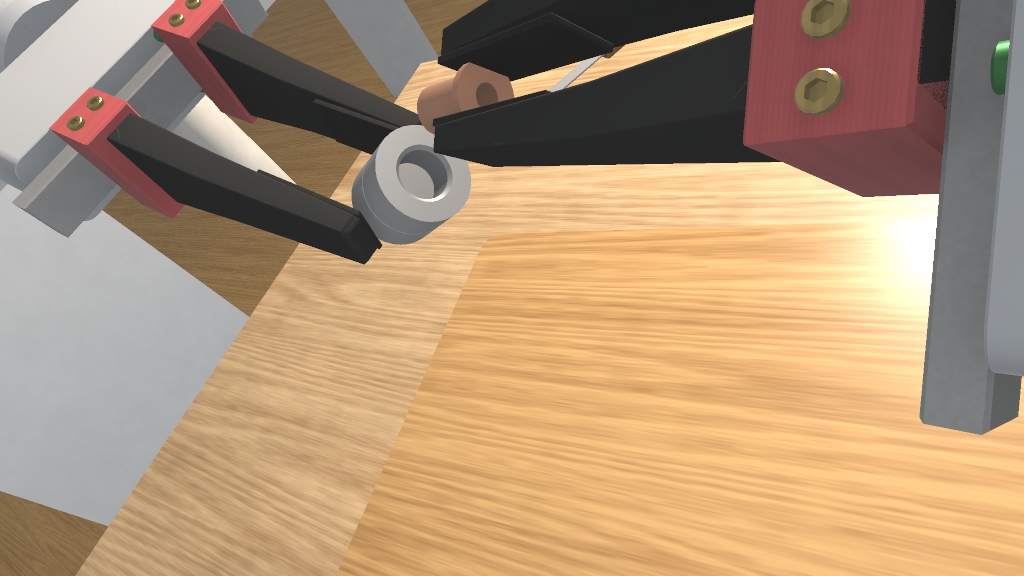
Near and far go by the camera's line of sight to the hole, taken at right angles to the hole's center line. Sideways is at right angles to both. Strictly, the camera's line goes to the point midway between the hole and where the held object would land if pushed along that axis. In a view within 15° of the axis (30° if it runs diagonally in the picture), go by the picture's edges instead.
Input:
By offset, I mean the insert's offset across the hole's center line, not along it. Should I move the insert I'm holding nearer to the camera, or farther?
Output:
I should move it nearer.
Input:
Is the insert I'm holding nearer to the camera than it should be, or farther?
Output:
It's farther than it should be.
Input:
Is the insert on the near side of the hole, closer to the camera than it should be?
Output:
No
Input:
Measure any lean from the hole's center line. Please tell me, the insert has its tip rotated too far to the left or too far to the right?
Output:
Too far to the left.
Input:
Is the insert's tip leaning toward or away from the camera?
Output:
It's leaning away from the camera.
